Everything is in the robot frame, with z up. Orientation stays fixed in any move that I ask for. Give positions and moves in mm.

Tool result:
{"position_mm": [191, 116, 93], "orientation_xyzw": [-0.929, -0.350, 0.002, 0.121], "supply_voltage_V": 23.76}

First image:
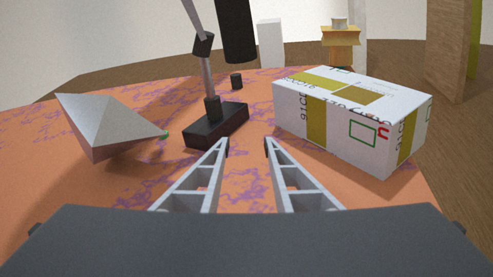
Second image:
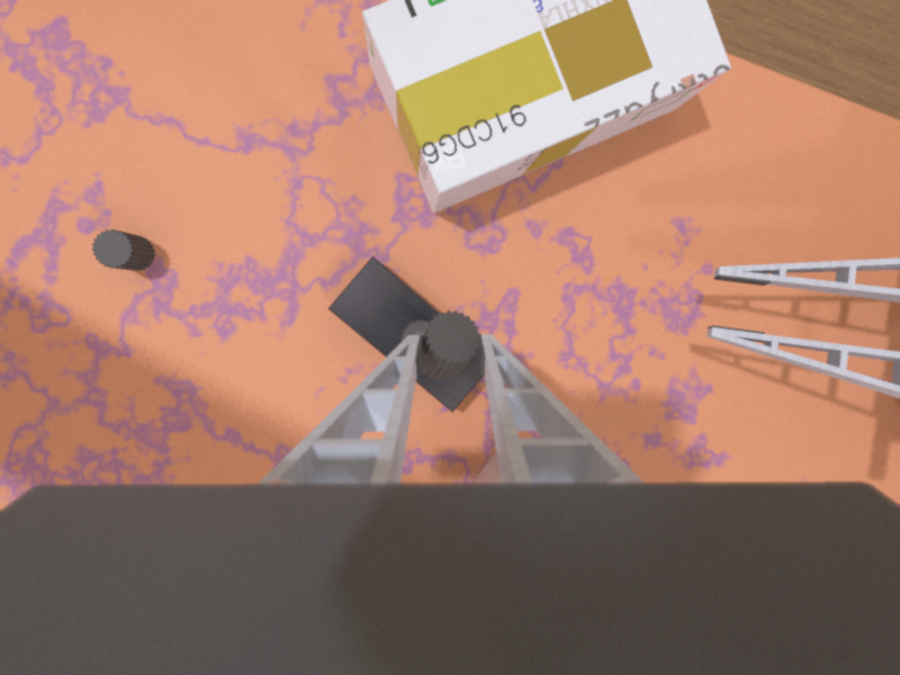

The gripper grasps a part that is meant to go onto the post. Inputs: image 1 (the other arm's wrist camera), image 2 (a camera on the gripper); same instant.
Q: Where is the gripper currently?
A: [191, 116, 93]
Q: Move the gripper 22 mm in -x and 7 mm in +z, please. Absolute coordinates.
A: [169, 116, 100]
